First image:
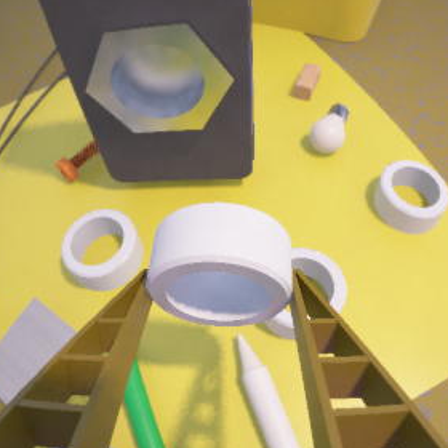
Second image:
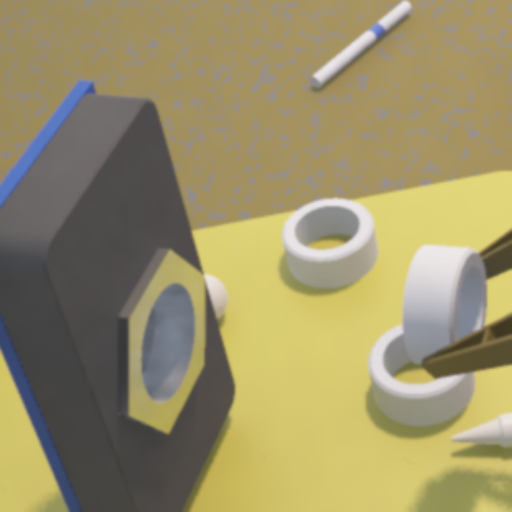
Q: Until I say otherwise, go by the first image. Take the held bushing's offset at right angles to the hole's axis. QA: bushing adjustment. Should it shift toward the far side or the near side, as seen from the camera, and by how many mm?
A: Far side, 7.2 mm

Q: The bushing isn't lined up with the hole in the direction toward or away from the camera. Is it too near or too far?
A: Too near

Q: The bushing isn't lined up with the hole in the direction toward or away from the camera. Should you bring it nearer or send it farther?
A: Farther

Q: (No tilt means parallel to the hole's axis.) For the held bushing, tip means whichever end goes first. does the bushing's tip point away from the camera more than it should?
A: yes

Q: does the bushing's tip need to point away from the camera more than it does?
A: no

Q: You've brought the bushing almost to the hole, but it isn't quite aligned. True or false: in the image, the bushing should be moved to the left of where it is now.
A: True

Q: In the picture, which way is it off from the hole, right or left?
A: right

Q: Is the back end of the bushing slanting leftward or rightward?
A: It slants leftward.

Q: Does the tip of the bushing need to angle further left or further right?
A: Further left
